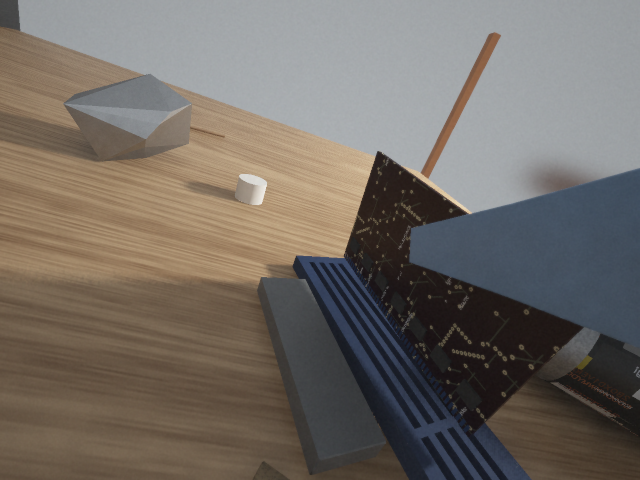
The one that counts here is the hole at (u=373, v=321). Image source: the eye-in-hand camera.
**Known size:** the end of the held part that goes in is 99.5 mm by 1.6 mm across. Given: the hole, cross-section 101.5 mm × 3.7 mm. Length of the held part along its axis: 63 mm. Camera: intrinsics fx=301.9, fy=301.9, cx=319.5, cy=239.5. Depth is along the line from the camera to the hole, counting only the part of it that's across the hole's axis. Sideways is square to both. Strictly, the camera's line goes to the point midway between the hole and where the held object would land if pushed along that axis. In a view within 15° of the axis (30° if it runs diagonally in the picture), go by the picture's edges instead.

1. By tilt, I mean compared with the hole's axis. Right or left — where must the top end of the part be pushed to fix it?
It must be pushed to the right.
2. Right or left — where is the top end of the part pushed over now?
It is pushed over to the left.
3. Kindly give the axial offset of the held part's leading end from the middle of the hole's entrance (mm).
10.1 mm
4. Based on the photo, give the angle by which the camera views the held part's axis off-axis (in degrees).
47.8°
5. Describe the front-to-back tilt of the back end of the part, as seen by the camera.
Leaning toward the camera
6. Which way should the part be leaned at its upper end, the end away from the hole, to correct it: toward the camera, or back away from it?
Back away from it
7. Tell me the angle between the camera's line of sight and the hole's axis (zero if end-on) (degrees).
55.7°
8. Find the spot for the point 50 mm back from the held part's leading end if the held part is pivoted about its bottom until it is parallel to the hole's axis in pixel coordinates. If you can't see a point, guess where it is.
[444, 229]
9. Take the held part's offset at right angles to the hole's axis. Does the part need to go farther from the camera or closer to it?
Farther from the camera, by 8.4 mm.
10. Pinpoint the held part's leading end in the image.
[390, 323]
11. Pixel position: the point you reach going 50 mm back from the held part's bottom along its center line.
[436, 233]
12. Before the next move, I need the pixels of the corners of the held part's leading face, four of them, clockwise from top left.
[345, 259], [347, 259], [465, 428], [462, 429]
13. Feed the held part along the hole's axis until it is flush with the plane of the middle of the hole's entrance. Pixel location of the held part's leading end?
[381, 338]
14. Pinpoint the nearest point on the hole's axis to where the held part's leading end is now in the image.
[381, 306]
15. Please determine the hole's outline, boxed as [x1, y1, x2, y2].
[328, 263, 445, 418]
